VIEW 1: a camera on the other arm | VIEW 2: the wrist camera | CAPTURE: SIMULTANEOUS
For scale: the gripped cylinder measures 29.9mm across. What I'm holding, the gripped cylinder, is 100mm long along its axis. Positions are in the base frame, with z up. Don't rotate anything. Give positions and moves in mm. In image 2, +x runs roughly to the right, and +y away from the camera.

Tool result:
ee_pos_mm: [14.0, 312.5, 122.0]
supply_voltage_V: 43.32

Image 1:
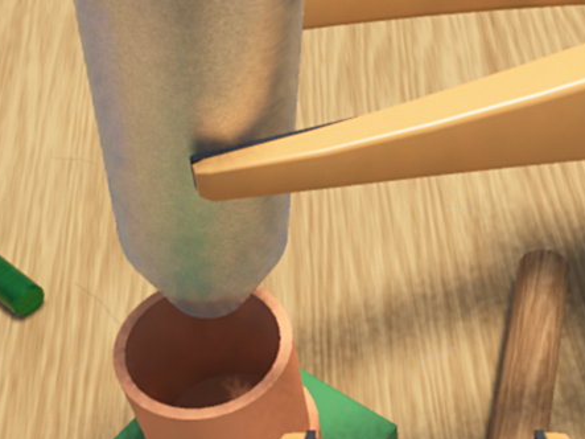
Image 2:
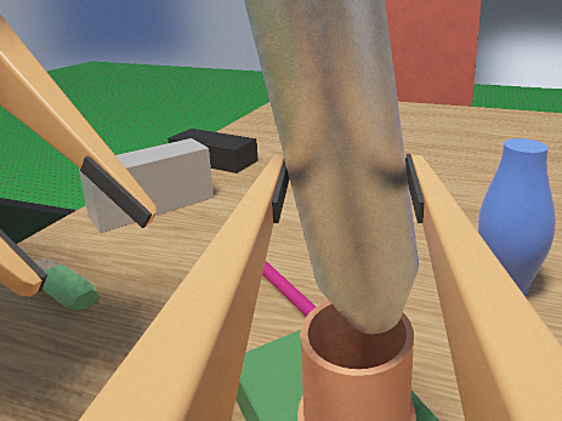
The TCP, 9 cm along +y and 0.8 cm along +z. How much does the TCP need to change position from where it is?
[0.0, 90.0, 8.0]
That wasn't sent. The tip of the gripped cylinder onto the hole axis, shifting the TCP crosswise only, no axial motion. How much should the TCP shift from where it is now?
[-5.7, 4.1, 0.0]
